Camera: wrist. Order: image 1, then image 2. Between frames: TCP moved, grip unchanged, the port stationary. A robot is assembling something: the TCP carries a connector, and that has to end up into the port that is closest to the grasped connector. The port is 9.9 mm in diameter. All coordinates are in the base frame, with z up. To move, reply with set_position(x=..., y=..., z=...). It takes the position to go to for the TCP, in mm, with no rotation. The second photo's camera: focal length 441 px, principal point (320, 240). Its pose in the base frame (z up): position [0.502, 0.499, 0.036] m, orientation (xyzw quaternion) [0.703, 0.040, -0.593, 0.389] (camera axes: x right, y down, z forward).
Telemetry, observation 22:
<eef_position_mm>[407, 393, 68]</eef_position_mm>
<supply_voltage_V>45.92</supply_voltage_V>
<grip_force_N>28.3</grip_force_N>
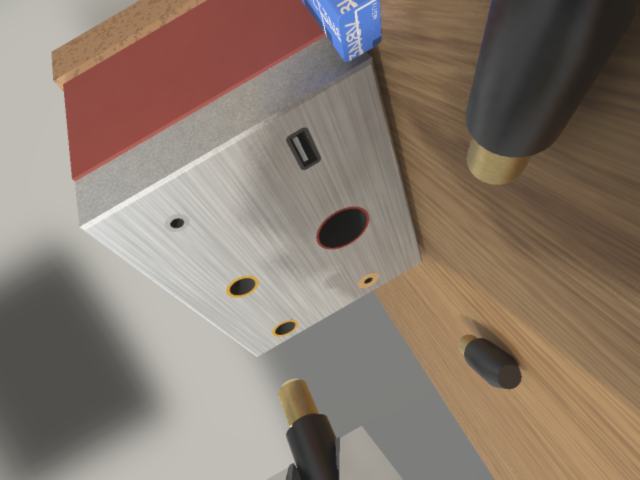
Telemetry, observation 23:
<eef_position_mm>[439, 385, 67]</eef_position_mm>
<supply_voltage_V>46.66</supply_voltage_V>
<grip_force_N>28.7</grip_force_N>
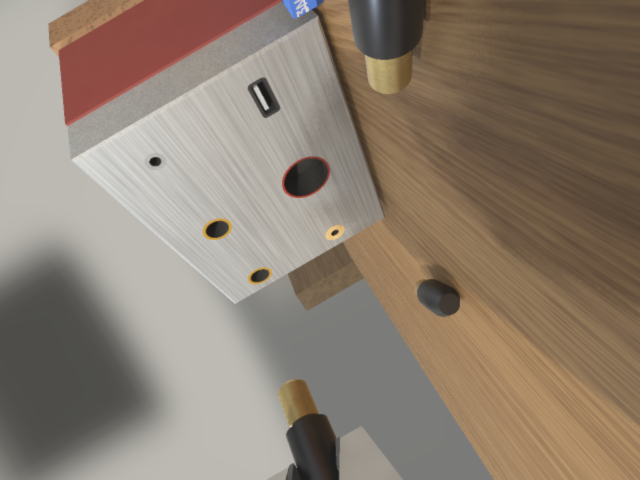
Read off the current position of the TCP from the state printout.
[439, 385, 67]
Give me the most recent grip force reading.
28.7 N
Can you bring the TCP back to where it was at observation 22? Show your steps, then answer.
Now at [439, 385, 67]
Move by [-32, 8, 1]
x: 439 - 32 = 407
y: 385 + 8 = 393
z: 67 + 1 = 68
So: set_position(x=407, y=393, z=68)
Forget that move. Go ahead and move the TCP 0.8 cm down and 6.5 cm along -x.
set_position(x=374, y=385, z=59)
